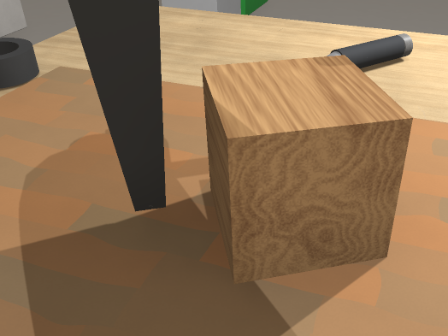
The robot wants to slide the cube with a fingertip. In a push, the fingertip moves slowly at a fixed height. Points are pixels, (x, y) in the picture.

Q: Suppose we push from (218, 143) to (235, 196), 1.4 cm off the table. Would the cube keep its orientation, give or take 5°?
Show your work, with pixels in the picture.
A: In the picture, it goes mostly down.
The center of mass is at (293, 160). Projected to the push's height, it's at (292, 194).
The push's line passes left of the center of mass.
Pushing down, left of the center of mass, turns it counterclockwise.
Answer: No.
